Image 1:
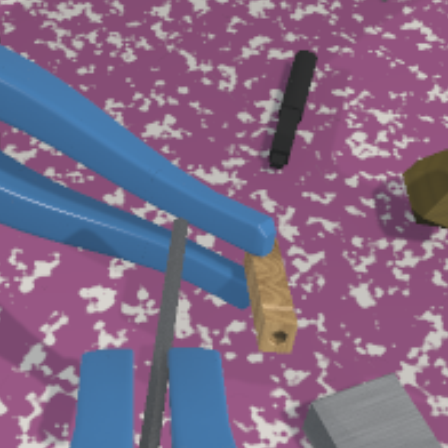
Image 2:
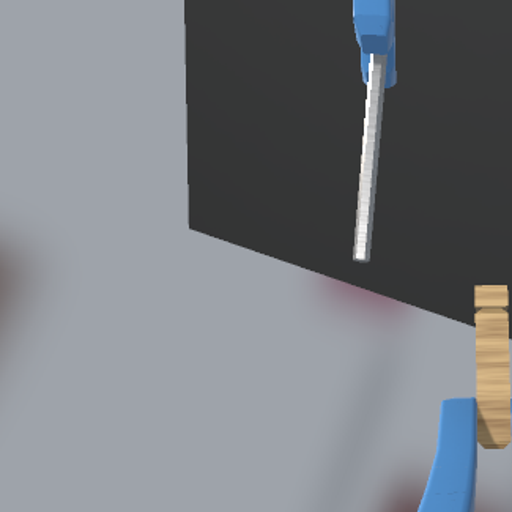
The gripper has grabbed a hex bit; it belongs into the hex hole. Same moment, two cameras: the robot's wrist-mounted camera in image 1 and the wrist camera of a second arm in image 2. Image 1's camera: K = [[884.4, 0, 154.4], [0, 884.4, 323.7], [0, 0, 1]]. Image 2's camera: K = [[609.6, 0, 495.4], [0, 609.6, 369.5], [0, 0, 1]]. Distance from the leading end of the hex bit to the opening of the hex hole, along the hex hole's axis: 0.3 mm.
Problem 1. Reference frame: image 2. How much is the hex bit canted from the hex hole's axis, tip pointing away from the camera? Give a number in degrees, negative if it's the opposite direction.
7

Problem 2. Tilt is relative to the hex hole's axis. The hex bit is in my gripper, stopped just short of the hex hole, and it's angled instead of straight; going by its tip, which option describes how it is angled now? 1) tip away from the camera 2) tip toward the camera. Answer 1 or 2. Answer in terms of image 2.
1

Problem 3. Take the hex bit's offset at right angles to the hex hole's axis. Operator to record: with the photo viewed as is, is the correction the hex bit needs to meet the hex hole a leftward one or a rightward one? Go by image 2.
Rightward
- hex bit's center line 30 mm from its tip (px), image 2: [374, 104]
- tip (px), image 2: [361, 261]

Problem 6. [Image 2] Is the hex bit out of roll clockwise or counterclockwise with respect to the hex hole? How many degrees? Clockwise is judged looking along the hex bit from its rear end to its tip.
Hard to tell from this view: probably between 8° clockwise and 27° counterclockwise. A closer look or another angle would help.
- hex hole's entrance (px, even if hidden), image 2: [491, 288]
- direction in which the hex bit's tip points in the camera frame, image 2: [-0.09, 1.00, 0.00]
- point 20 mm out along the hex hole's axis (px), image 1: [291, 402]
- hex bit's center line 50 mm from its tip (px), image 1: [152, 422]

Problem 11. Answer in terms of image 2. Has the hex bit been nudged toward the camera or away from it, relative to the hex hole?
Toward it
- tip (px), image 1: [180, 223]
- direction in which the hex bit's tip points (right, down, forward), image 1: [0.10, -0.66, 0.75]
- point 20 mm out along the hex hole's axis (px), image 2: [489, 204]
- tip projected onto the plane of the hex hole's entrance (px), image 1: [180, 222]
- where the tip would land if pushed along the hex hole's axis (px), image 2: [361, 262]

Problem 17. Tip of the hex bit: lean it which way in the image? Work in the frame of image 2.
Right
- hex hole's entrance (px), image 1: [278, 338]

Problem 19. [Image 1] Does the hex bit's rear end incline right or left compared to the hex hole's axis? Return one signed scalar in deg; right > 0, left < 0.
-7

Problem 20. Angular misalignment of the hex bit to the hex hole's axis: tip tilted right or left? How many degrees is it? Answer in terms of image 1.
right, 7°
